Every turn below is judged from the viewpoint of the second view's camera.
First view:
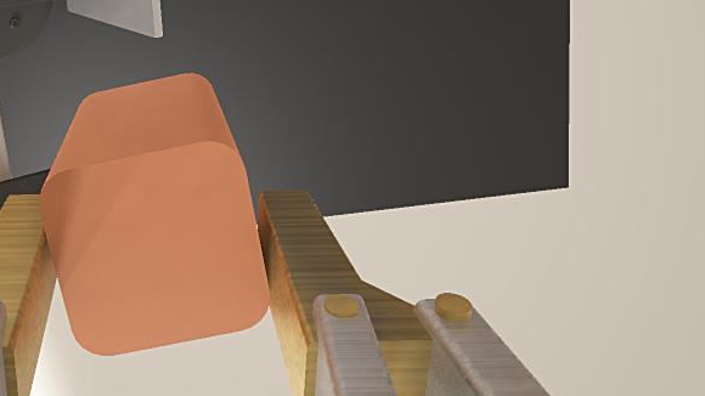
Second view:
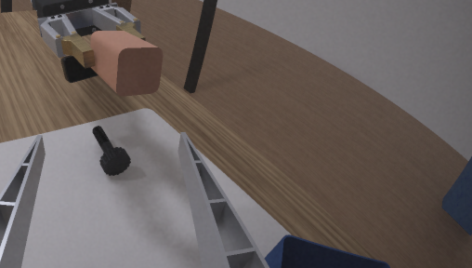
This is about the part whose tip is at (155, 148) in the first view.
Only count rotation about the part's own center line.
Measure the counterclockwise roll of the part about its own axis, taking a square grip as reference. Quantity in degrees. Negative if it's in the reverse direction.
-11
